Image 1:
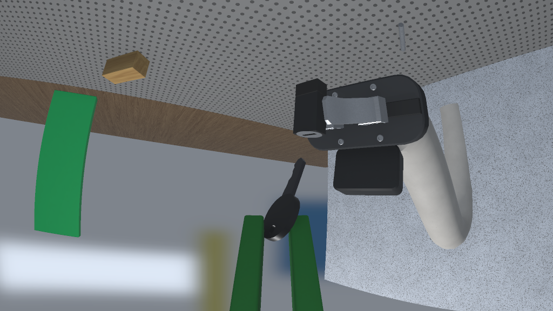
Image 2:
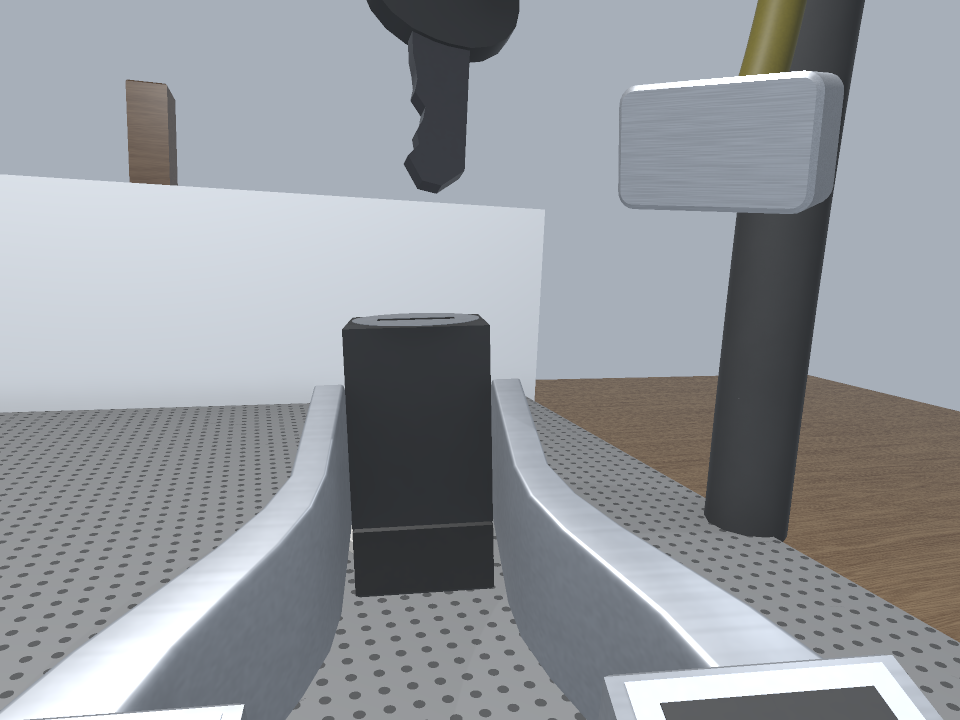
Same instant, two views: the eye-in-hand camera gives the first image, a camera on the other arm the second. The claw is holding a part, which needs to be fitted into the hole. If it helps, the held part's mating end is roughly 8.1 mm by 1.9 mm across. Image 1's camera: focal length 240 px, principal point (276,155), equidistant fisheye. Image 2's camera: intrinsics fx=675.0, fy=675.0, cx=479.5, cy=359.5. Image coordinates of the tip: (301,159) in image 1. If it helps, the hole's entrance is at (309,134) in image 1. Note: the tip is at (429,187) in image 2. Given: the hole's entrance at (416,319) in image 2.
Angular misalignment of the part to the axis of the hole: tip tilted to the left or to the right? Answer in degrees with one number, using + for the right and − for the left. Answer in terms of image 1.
13
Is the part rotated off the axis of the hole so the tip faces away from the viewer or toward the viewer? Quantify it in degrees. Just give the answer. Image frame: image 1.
27° away
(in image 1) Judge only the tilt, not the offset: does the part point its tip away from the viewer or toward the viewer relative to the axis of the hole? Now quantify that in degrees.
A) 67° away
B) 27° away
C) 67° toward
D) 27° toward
B
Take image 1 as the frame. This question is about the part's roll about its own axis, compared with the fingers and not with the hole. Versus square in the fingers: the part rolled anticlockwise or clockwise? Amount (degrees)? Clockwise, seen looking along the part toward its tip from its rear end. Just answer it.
35° clockwise
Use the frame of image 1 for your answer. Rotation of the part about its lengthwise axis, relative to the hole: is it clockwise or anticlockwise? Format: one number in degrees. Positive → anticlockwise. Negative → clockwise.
17
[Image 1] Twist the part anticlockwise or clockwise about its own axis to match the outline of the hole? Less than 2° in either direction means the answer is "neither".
Clockwise
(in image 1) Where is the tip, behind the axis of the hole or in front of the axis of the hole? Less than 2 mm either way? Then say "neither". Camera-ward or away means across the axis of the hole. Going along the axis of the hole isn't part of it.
In front
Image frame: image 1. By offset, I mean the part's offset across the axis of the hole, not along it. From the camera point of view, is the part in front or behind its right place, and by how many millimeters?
In front, 7.9 mm
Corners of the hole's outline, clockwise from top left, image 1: (301,134), (314,133), (316,134), (304,135)
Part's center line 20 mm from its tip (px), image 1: (288,193)
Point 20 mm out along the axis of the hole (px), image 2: (409,132)
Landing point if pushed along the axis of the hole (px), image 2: (433,311)
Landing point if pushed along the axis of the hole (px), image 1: (302,130)
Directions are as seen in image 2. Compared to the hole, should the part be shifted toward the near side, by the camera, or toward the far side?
Toward the near side, 8.4 mm.
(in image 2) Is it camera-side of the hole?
No.
